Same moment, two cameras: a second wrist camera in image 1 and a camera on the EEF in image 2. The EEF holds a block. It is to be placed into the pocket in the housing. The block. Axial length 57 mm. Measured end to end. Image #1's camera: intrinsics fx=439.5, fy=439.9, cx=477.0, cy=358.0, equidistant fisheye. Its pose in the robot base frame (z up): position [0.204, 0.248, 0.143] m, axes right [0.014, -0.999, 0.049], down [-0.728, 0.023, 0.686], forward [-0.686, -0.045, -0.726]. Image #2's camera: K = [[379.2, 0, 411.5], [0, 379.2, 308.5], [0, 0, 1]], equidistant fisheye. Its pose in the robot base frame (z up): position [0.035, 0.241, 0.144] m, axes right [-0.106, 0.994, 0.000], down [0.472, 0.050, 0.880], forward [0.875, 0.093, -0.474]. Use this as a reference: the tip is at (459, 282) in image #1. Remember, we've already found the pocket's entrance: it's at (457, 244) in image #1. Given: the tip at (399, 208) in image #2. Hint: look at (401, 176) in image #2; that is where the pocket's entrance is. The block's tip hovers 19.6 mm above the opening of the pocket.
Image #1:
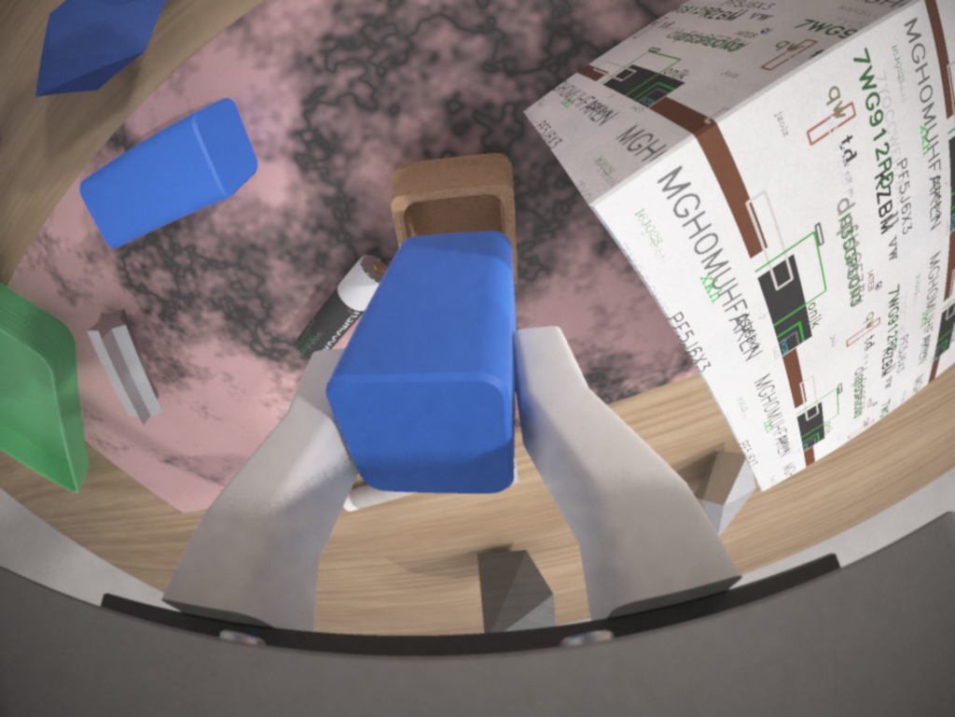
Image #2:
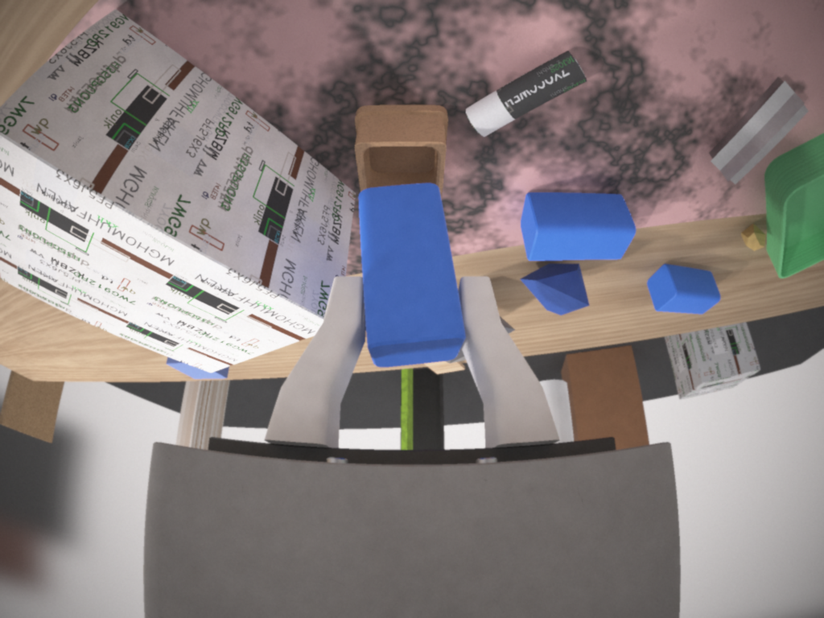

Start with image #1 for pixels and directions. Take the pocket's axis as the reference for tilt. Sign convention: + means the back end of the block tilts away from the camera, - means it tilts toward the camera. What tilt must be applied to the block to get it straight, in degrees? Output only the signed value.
+6

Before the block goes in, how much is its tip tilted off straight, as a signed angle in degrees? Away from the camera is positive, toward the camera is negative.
+6°

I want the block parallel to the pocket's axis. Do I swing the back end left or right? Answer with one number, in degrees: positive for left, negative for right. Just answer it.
-7

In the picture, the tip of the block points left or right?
right

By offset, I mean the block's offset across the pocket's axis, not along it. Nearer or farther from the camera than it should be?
farther

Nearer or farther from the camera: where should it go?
nearer

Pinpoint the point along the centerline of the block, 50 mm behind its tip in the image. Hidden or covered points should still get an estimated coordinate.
(429, 417)

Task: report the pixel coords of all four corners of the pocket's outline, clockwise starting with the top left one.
(400, 205), (503, 194), (508, 279), (417, 289)

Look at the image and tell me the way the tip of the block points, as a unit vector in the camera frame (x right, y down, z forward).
[0.07, -0.61, 0.79]

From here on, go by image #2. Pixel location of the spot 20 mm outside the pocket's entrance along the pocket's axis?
(400, 210)

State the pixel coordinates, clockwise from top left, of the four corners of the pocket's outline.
(361, 148), (438, 148), (435, 201), (368, 201)

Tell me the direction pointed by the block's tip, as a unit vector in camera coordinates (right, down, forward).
[-0.11, -0.92, 0.37]

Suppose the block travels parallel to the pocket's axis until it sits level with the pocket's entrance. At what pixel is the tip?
(400, 174)

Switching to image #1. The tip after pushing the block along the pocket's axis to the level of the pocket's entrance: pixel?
(458, 247)

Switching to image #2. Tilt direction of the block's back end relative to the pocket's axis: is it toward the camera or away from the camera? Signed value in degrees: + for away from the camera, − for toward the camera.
6

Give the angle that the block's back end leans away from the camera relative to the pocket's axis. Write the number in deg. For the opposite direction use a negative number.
6
